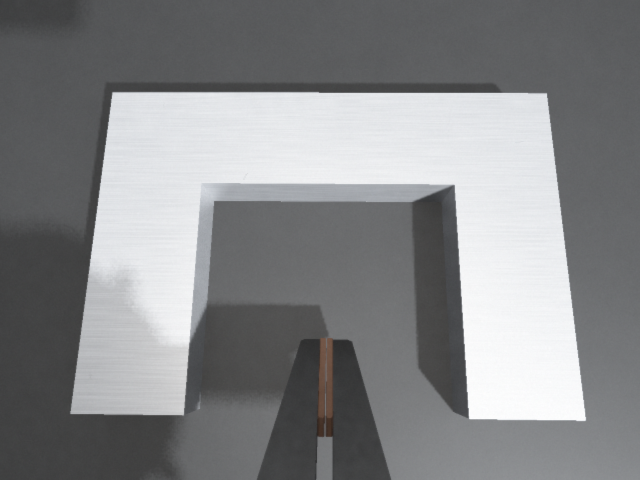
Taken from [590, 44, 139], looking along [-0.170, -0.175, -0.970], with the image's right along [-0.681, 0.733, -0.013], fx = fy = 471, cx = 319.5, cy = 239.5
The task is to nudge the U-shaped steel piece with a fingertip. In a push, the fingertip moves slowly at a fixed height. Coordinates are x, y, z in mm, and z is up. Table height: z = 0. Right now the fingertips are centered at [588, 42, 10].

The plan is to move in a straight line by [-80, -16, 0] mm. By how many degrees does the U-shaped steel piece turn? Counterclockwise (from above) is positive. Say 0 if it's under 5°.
16

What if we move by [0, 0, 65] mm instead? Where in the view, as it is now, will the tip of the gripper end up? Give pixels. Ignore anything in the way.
[326, 336]

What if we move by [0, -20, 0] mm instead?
[272, 296]
